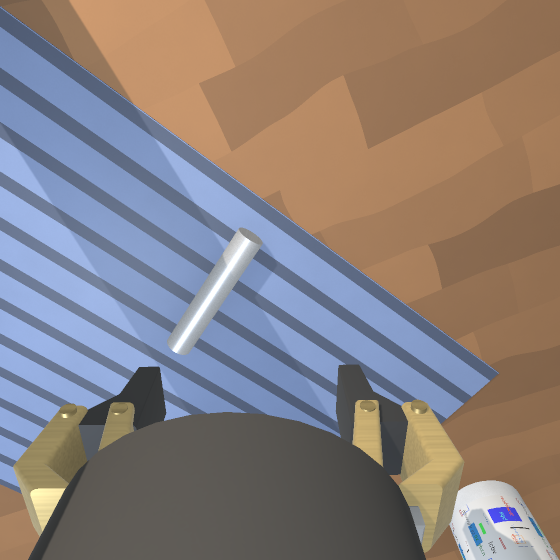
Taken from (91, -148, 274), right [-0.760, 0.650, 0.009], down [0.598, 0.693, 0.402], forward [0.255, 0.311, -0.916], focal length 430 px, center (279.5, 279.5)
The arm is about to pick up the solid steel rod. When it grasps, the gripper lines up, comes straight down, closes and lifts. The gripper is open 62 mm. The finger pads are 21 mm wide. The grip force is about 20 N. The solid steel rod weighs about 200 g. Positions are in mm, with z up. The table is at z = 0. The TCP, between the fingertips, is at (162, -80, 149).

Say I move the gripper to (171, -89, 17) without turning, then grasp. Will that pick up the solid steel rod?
No.
